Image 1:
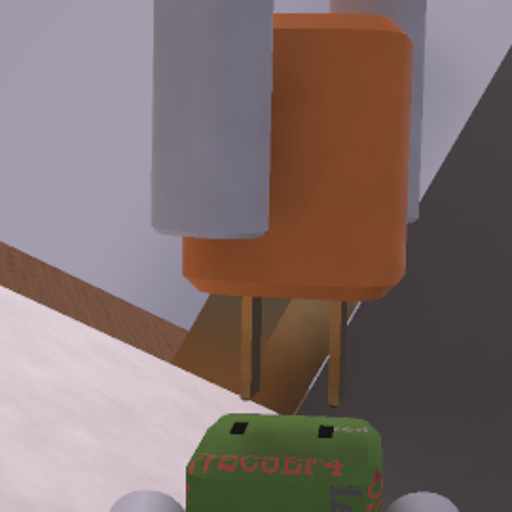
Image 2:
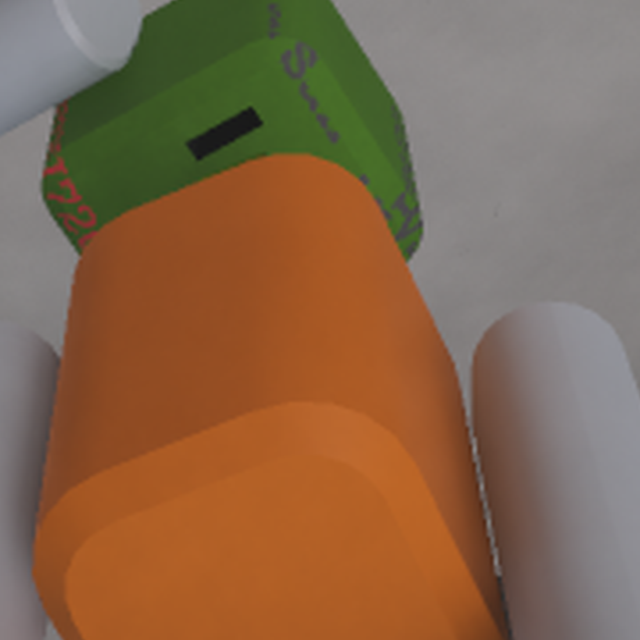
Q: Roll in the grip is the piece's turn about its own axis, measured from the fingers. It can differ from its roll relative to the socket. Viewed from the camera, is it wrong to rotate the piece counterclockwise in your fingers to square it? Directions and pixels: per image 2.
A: Yes

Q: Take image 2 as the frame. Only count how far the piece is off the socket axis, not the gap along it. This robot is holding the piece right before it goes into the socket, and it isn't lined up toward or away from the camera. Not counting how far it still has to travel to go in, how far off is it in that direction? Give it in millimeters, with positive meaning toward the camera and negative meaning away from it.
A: -1.6 mm

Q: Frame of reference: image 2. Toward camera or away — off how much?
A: 1.6 mm away from the camera.

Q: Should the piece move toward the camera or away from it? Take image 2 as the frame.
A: toward

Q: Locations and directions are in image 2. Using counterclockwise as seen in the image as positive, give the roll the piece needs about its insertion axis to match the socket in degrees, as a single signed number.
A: 7

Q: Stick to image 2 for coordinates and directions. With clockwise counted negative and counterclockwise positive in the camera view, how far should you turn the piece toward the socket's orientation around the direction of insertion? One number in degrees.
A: +7°

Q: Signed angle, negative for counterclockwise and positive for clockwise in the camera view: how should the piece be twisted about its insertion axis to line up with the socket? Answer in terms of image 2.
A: -7°
